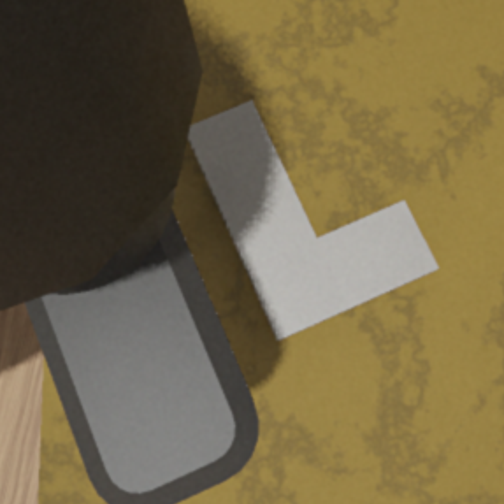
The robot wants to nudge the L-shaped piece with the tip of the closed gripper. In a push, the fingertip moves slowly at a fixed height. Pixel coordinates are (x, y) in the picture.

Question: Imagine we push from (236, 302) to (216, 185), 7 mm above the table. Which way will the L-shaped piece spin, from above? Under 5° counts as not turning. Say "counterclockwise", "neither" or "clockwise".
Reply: clockwise
